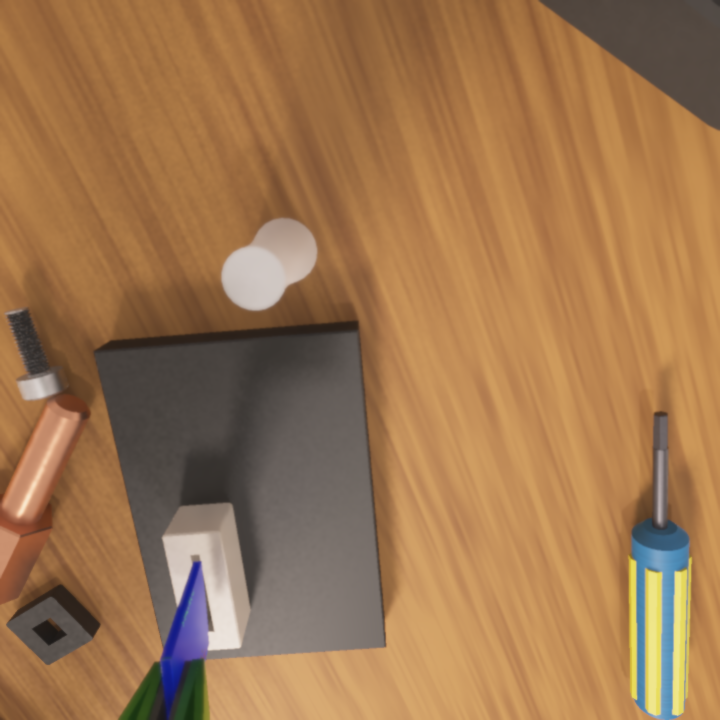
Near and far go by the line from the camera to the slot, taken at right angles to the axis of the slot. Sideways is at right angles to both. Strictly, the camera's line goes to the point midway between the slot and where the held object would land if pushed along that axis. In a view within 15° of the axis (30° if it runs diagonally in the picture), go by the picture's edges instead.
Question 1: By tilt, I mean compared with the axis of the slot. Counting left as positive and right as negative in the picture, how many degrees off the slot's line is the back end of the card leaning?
-4°
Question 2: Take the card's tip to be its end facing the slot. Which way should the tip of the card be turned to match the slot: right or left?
Right
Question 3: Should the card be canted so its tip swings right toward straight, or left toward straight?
Right
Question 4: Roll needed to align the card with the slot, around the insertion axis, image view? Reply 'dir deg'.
ccw 5
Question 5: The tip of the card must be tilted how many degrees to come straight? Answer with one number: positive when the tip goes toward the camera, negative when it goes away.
+4°
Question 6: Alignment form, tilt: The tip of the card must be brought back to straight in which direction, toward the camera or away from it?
The tip must be brought back 4° toward the camera.
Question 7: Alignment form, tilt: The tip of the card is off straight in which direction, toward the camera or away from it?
The tip is off straight by 4° away from the camera.
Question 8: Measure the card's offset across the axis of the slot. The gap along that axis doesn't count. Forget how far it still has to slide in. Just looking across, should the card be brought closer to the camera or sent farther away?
farther away
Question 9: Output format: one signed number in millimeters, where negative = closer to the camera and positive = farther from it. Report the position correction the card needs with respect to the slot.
3.5
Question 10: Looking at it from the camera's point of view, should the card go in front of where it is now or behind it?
behind
